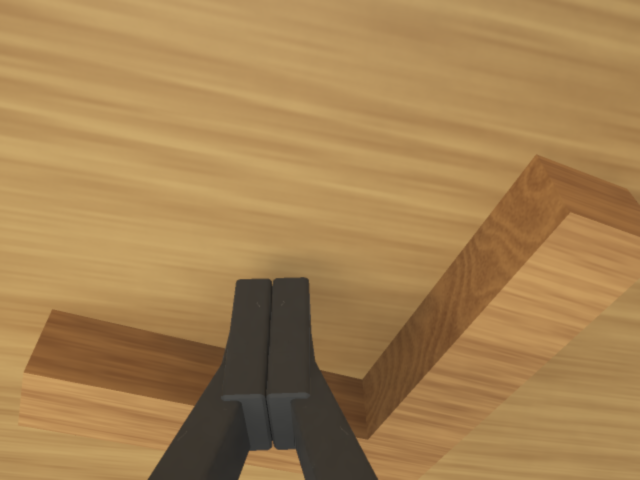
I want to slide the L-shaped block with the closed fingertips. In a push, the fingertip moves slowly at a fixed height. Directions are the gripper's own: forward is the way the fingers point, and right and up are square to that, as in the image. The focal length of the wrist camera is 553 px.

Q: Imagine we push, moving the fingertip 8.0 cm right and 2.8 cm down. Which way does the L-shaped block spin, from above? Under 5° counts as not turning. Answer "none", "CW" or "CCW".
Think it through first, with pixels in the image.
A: The push goes from (275, 306) to (592, 370).
In the image, it goes mostly right.
The center of mass is at (339, 377).
The push's line passes above the center of mass.
Pushing right, above the center of mass, turns it clockwise.
Answer: CW

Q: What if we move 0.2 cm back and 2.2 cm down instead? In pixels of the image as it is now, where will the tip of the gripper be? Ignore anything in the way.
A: (281, 373)

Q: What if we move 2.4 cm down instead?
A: (282, 369)
